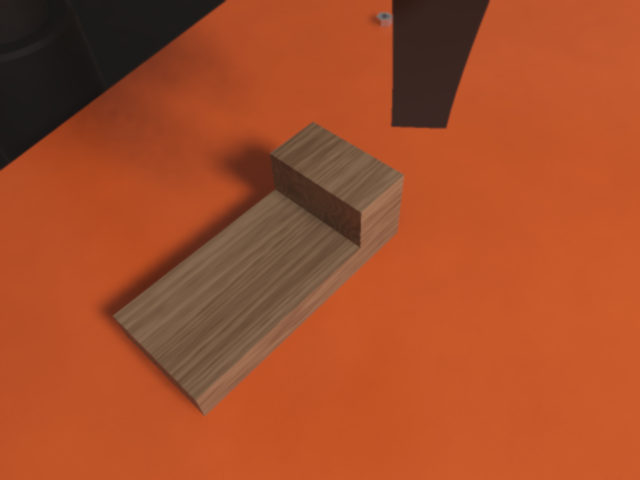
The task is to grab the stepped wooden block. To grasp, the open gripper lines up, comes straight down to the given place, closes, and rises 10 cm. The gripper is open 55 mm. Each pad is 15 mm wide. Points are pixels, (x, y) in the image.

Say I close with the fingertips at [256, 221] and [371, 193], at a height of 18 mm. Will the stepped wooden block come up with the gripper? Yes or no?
No
